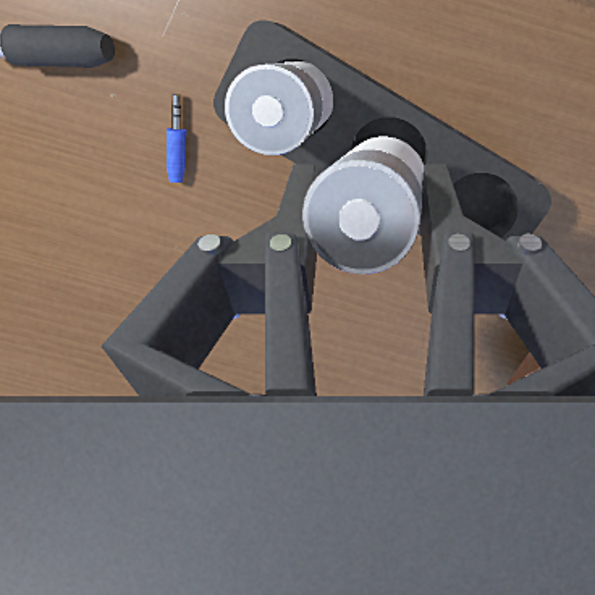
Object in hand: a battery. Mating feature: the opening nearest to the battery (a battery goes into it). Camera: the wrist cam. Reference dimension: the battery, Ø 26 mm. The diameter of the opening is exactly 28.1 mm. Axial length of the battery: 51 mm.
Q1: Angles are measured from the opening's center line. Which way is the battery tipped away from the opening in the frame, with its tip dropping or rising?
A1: dropping
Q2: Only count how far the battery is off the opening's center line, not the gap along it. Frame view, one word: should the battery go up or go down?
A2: up
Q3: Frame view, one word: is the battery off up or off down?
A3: down
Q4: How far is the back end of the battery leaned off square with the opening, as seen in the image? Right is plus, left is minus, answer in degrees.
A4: -4°
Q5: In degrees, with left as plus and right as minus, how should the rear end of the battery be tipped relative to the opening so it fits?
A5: -4°
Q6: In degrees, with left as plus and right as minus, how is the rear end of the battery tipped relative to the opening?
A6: +4°
